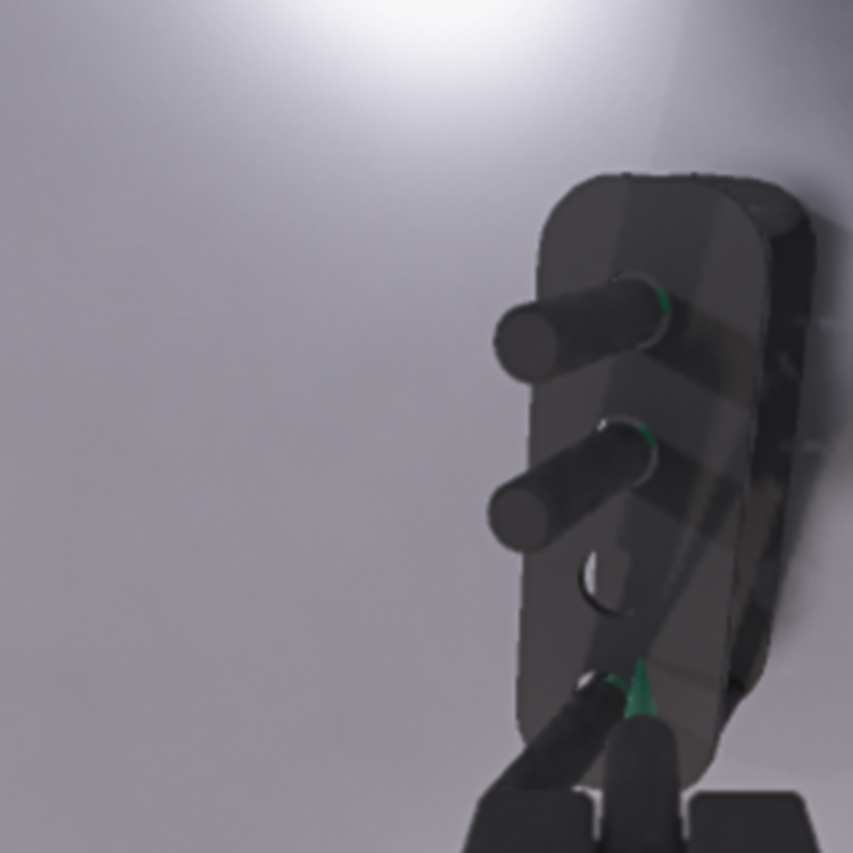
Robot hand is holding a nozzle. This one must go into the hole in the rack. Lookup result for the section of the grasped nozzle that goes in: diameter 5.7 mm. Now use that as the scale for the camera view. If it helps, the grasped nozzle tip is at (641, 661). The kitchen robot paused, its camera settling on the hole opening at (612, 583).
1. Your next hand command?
Tilt the nozzle's tail end 15.6° to the left and 4.2° toward the bottom of the picture, pivoting on its tip. Move the nozzle 5.1 mm to the left and 11.7 mm toward the top of the picture. Then guide it straight in.

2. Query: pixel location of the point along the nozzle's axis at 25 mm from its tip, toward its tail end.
(641, 710)

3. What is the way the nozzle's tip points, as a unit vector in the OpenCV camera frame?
[0.00, -0.29, 0.96]

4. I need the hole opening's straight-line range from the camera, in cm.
20.9 cm

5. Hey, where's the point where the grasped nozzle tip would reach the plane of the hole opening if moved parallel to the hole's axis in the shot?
(644, 658)
